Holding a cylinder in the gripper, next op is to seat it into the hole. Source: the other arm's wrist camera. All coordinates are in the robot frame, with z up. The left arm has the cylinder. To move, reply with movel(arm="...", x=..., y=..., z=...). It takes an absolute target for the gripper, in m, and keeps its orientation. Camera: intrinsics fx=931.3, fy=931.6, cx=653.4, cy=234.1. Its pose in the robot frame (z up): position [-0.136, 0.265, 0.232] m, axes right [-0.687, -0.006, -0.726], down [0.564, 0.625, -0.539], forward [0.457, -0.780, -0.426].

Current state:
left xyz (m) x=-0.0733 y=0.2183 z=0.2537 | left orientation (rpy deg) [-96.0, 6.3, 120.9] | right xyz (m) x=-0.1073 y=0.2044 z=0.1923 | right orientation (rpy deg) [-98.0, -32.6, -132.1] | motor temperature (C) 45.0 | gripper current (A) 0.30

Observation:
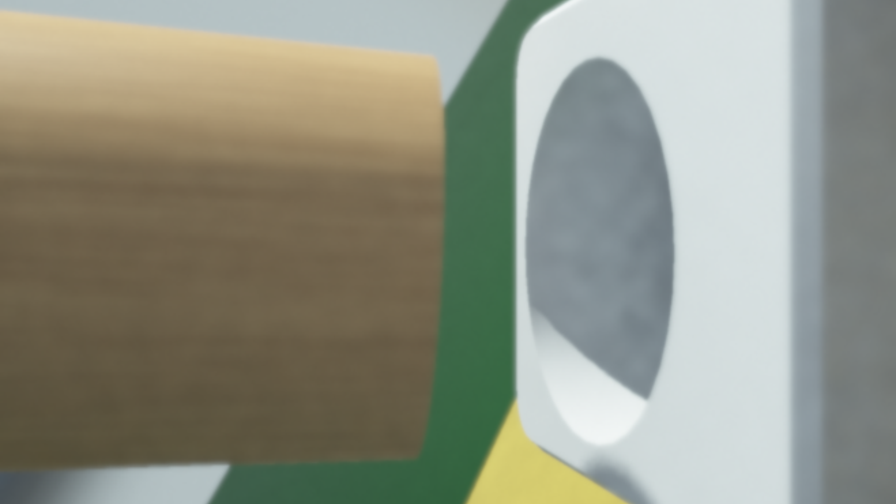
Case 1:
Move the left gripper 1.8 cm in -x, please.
movel(arm="left", x=-0.0913, y=0.2183, z=0.2537)
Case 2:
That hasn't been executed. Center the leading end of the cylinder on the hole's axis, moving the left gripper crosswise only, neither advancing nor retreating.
movel(arm="left", x=-0.0741, y=0.2186, z=0.2539)
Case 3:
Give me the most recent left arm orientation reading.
[-96.0, 6.3, 120.9]
